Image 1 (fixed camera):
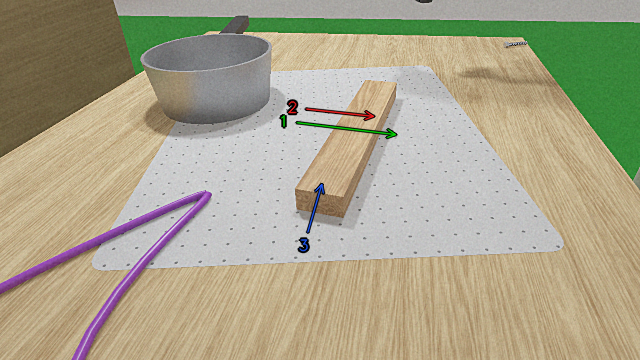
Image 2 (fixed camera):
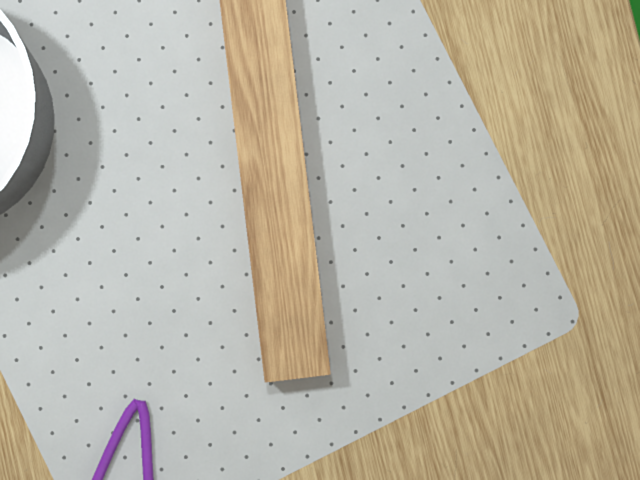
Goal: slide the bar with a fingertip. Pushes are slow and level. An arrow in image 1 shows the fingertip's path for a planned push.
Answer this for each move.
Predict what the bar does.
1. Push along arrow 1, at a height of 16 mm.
It slides, and turns counterclockwise by about 30° (seen from above).
